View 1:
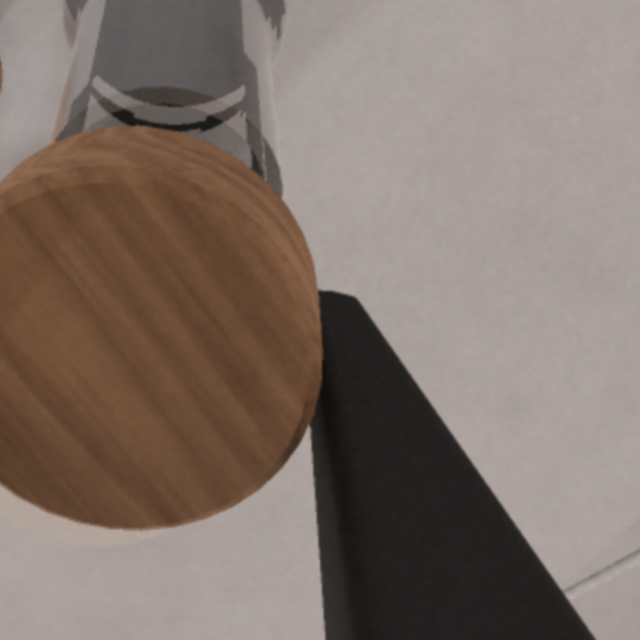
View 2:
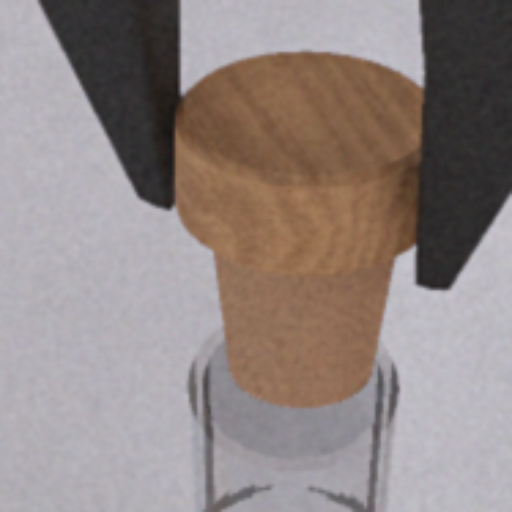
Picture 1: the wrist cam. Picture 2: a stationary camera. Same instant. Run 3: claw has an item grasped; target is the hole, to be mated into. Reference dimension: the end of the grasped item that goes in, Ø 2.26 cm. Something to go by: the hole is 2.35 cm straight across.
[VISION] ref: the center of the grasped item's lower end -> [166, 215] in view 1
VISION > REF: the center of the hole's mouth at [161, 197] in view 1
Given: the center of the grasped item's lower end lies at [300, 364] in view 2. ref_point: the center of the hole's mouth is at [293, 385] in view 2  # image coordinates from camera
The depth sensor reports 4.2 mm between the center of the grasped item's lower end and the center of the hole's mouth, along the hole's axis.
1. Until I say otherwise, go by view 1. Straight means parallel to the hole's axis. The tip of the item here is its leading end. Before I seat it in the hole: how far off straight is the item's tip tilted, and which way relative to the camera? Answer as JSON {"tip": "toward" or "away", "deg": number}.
{"tip": "away", "deg": 14}
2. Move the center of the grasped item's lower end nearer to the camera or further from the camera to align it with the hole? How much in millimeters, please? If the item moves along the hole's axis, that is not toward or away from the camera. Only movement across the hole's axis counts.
0 mm
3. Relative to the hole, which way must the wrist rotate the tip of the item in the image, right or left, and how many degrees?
Left, 5 degrees
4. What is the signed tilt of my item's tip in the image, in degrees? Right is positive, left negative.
5°
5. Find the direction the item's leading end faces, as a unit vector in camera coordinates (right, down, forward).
[0.13, -0.42, 0.90]
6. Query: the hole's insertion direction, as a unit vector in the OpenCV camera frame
[0.06, -0.64, 0.77]
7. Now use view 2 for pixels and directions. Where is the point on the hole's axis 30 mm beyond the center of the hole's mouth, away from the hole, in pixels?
[297, 228]
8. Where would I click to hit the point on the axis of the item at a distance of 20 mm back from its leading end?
[305, 232]
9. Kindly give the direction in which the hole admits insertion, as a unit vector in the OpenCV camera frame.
[0.01, 0.65, 0.76]
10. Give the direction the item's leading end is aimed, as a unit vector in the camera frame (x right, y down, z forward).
[-0.01, 0.83, 0.56]
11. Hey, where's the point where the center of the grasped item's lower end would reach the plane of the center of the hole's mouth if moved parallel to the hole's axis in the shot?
[299, 384]
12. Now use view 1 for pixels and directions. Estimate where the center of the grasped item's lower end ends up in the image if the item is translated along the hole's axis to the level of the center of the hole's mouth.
[167, 194]
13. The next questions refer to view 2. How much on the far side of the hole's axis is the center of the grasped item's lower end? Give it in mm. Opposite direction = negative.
0
